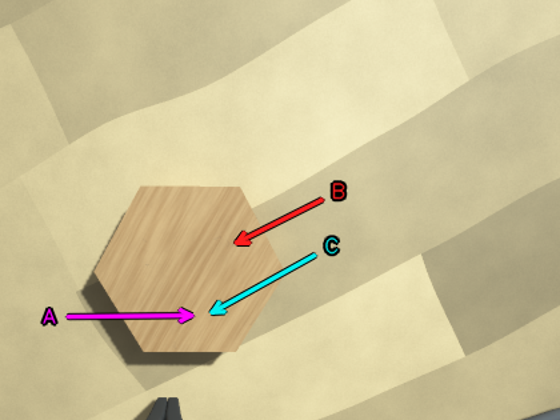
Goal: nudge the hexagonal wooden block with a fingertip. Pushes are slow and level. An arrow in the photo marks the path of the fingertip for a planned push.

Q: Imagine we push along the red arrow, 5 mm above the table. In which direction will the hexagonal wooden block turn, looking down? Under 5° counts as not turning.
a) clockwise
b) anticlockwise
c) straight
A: c
